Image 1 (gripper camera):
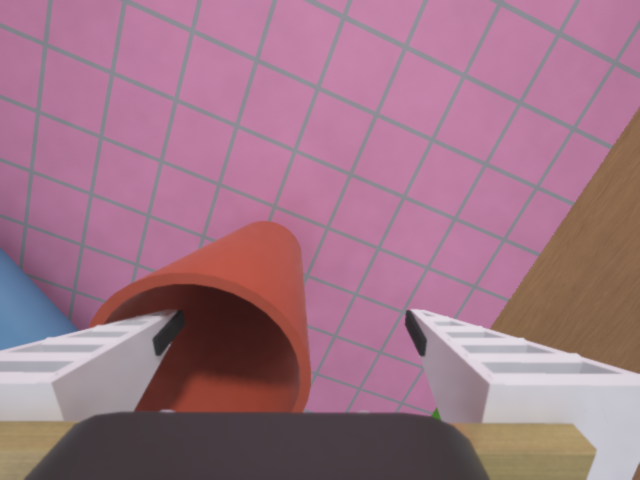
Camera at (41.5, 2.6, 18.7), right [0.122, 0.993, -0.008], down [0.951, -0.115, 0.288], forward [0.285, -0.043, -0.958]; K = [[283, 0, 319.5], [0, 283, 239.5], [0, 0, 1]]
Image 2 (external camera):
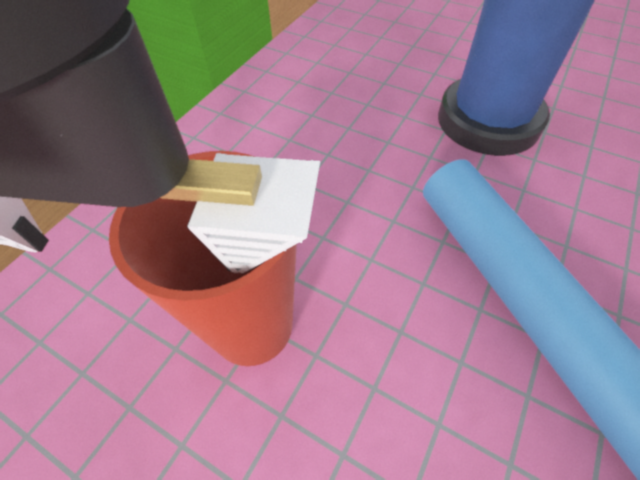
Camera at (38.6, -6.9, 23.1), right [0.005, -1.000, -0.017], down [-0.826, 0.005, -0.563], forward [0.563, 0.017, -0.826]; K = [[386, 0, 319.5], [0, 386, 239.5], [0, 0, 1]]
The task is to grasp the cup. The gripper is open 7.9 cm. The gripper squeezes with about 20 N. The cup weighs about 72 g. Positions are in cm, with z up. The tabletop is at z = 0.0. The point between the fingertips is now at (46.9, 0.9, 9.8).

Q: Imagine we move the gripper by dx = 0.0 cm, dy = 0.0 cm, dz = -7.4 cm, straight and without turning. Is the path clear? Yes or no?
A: No
